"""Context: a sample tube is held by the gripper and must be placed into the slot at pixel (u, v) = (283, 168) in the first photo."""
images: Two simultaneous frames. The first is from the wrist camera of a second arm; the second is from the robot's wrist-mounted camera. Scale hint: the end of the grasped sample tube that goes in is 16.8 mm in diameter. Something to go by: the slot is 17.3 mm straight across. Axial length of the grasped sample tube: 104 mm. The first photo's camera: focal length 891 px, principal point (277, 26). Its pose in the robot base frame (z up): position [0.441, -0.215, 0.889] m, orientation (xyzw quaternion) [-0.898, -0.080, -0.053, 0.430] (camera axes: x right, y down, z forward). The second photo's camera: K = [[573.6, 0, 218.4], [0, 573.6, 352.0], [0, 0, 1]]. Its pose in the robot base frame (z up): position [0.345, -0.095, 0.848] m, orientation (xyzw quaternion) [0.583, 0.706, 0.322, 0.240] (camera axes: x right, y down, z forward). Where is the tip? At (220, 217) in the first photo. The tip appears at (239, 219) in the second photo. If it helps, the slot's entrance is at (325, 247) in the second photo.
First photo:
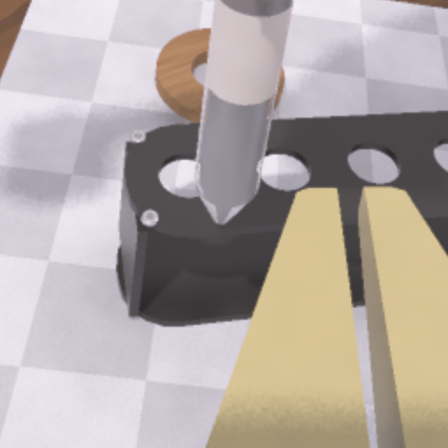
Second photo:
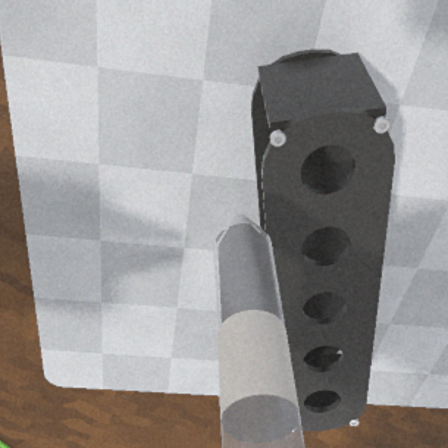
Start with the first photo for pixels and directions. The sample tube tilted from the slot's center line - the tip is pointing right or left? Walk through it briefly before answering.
Tip at (220, 217)
50 mm back along its center line: (241, 83)
If it were straight, that would be at (247, 82)
The difference has a component of 5.7 px left
At about 4.31 px/mm, that's 5.7 / 4.31 = 1.3 mm
Its rear end leans asin(1.3 / 50) = 1° that way, so its tip points right
=> Right

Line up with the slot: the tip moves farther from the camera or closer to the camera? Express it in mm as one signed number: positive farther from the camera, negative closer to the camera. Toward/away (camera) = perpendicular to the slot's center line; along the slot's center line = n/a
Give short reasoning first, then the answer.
The first photo: tip at (220, 217), slot at (283, 168)
The second photo: tip at (239, 219), slot at (325, 247)
Let g be the gap along the axis, d the offset away from the first photo's camera, and s the offset to the right in the first photo
s ≈ -14.5 mm
In the first photo it looks -16.8 mm out along the axis: 0.68 g + 0.74 d + 0.03 s = -16.8
In the second photo it looks -22.7 mm across the axis (right is positive): 0.82 d - 0.57 s = -22.7
Solving: g = 17.0 mm, d = -37.8 mm
=> 37.8

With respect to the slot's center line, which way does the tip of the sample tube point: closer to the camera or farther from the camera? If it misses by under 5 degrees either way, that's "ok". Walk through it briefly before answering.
If it were straight, the sample tube would be seen about 39° from end-on
It's seen about 38° from end-on
Its rear end leans 39 - 38 = 1° closer to the camera, so its tip points farther from the camera
=> ok
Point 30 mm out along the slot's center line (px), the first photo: (301, 100)
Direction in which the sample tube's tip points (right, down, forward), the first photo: [-0.14, 0.76, 0.63]
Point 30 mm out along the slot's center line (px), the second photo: (341, 303)
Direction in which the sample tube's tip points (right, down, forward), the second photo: [-0.03, -0.71, 0.70]
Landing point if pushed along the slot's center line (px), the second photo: (236, 190)
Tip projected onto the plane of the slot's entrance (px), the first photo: (213, 255)

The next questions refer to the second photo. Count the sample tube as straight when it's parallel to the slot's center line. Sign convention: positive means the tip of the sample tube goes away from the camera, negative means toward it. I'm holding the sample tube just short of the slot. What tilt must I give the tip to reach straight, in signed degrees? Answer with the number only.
-2

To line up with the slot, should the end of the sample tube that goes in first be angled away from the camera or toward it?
toward
